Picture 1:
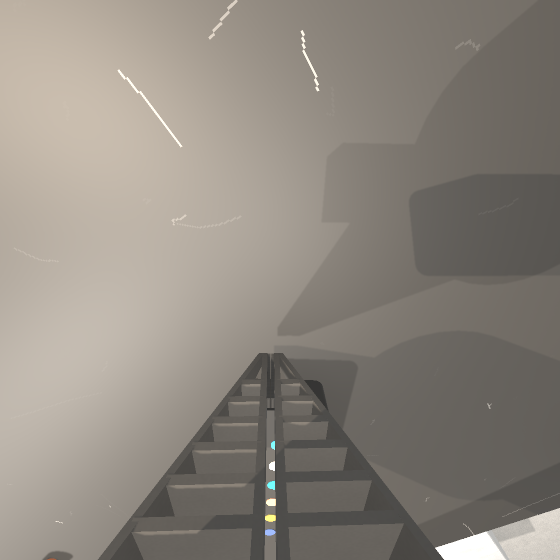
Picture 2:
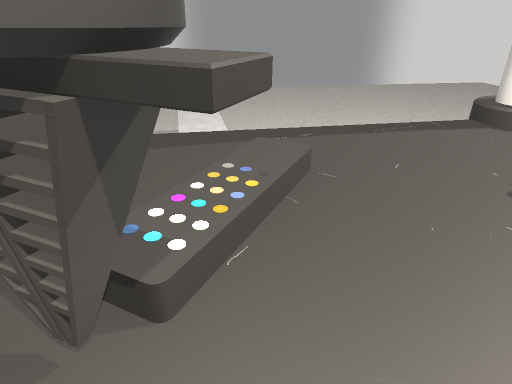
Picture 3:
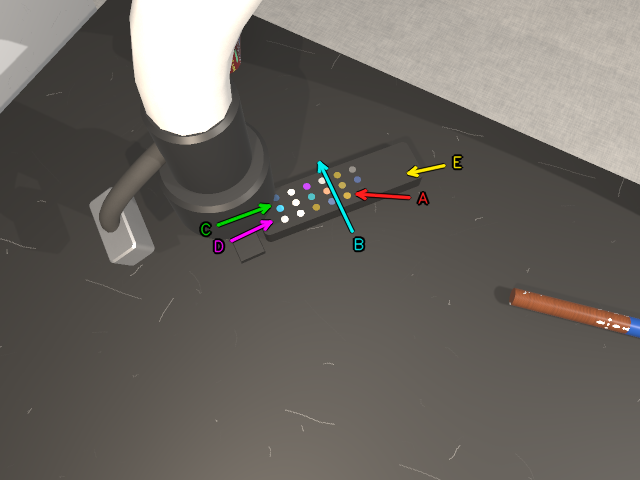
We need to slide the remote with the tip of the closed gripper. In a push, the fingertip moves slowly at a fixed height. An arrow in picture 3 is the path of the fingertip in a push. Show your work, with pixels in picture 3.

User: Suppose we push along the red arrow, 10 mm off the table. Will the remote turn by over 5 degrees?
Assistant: Center of mass: (338, 190)
Path: (409, 197) to (357, 194)
Looking along the push, its line passes 3 mm left of the center of mass.
The fingertip meets that side 63° from head-on, so it slides along it, and the force ends up right of the center of mass.
That turns it counterclockwise.
Answer: Yes.
